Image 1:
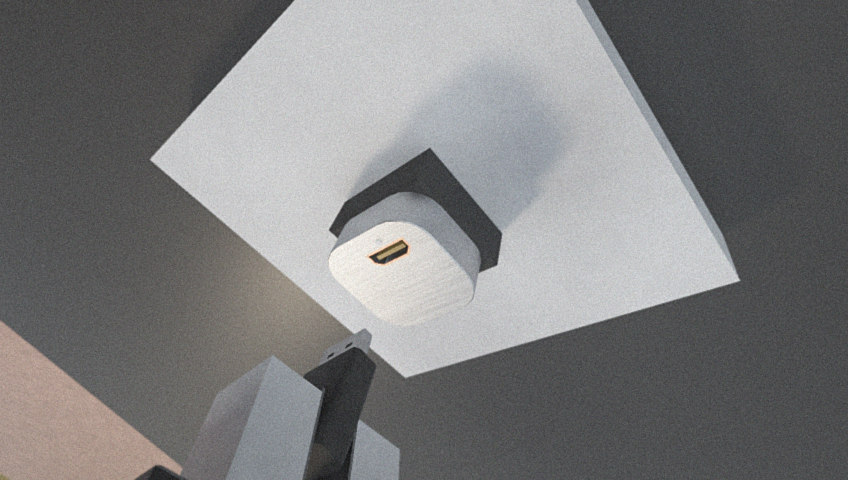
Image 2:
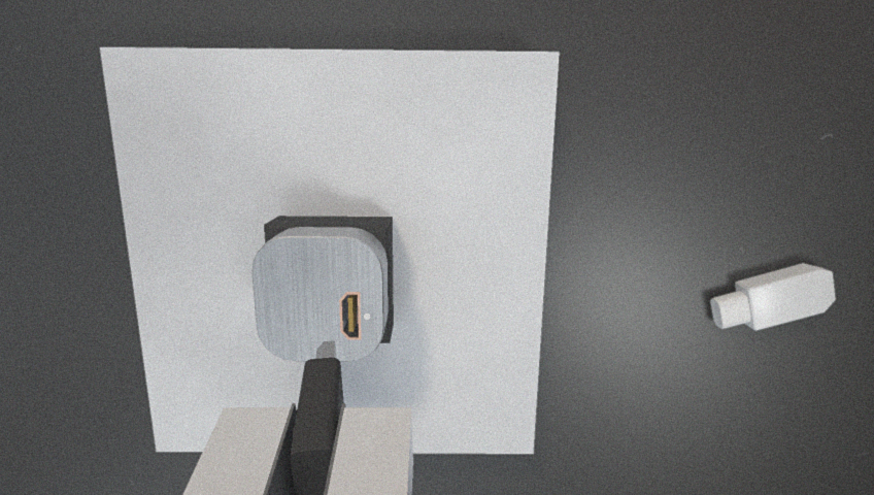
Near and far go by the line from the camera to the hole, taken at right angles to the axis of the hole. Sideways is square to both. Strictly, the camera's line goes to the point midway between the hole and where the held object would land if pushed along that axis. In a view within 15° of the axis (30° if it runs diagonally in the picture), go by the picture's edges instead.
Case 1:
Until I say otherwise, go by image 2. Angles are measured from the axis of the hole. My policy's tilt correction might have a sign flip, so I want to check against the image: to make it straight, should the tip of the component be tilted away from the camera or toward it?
The tip should be tilted away from the camera.
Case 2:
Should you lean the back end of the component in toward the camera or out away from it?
toward
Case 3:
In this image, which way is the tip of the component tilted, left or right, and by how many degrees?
Left, 11 degrees
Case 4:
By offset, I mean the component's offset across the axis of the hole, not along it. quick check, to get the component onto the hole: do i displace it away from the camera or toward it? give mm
away from the camera, 0.9 mm
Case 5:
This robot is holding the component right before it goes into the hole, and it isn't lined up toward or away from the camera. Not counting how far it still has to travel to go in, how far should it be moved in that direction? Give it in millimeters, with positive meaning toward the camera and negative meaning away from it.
-0.9 mm
